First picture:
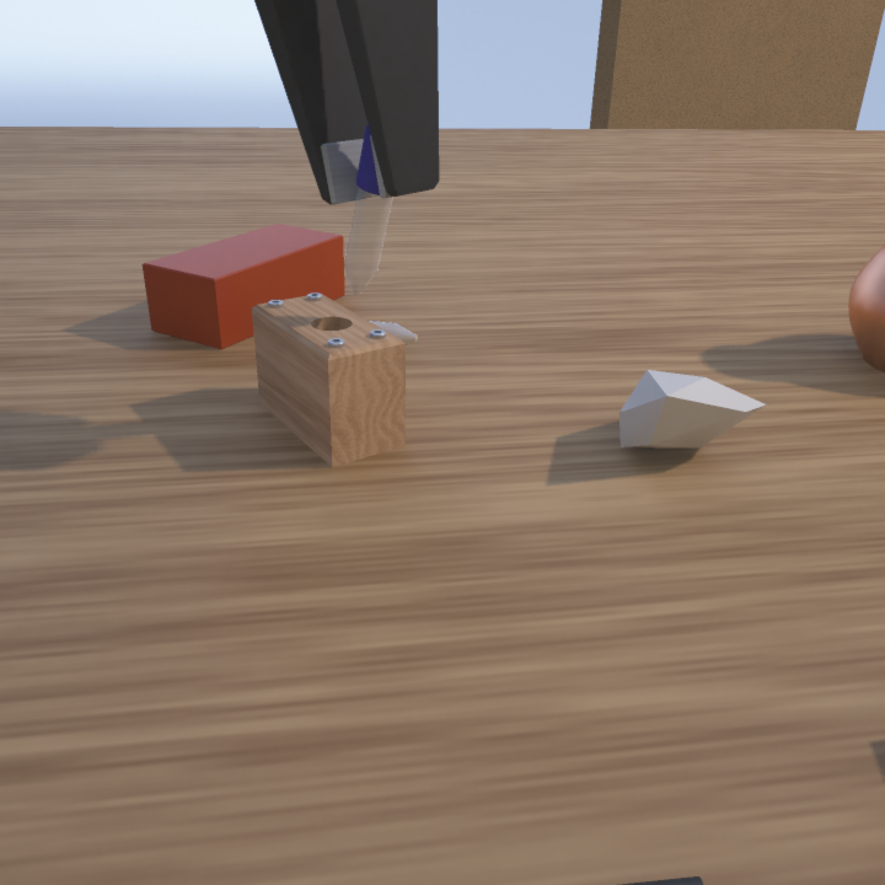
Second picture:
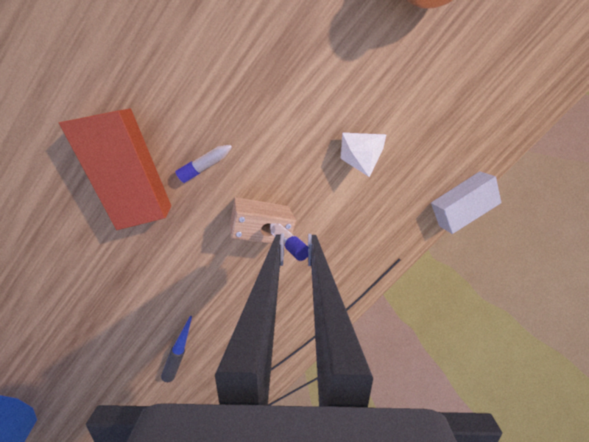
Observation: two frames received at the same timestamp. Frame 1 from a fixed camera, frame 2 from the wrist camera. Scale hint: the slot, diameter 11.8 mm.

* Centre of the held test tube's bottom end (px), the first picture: (355, 293)
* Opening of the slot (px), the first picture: (331, 323)
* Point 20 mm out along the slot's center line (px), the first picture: (328, 254)
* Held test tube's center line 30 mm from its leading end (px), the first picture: (375, 194)
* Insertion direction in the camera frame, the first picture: [-0.02, 0.88, 0.47]
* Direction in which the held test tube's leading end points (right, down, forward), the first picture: [-0.23, 0.76, 0.61]
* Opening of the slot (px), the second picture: (268, 229)
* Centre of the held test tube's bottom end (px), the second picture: (271, 224)
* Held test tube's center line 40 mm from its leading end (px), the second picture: (297, 248)
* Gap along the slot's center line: 7.7 mm
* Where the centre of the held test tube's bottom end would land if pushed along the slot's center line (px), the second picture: (270, 220)
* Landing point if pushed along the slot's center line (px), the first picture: (356, 318)
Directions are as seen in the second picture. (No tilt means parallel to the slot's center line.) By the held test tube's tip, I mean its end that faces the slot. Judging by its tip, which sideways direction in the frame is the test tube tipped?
Left
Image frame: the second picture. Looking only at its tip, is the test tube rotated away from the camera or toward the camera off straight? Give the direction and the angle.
Toward the camera, 4.5°
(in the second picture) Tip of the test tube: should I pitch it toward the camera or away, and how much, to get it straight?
Away, 4.5°
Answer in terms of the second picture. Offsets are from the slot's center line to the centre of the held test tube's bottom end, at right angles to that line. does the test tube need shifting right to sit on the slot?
no
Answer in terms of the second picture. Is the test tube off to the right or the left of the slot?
It's off to the right.
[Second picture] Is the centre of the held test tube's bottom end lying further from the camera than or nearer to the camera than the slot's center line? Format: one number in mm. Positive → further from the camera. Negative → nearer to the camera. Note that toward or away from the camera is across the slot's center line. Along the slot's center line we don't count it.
-7.0
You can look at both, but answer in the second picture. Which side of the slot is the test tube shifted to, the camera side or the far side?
The camera side, 7.0 mm.
